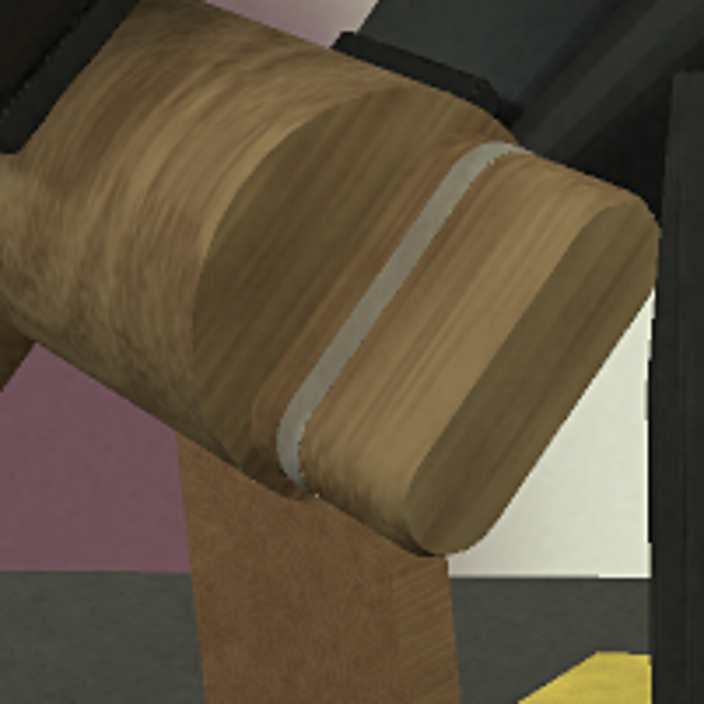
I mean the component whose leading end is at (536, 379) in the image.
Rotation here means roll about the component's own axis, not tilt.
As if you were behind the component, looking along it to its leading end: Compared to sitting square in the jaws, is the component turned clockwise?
Yes
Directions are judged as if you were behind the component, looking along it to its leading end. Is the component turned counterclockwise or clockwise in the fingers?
Clockwise
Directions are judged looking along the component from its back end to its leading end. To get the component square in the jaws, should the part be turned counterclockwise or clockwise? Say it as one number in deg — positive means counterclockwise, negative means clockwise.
4
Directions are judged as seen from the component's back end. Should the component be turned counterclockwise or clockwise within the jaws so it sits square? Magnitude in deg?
Counterclockwise, 4°
